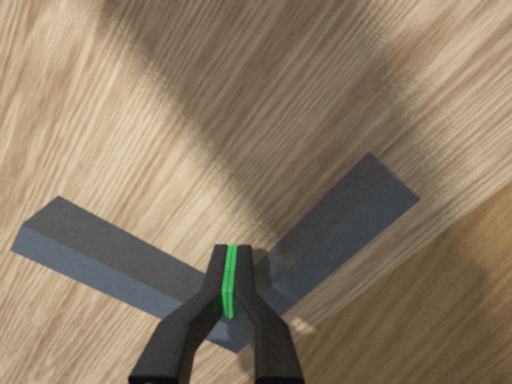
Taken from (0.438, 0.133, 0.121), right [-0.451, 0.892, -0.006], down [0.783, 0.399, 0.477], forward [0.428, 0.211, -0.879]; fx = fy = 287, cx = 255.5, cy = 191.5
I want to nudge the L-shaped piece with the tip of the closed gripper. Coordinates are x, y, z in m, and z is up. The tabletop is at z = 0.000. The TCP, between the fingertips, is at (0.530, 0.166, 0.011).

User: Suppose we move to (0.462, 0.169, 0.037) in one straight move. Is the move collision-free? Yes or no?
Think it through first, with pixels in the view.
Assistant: Path of the gripper's tip: (233, 257) to (322, 170)
Height above the table: 0.011 m to 0.037 m
Nothing is in the way.
Answer: Yes

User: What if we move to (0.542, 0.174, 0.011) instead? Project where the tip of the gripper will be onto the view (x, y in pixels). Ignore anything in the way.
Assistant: (237, 277)
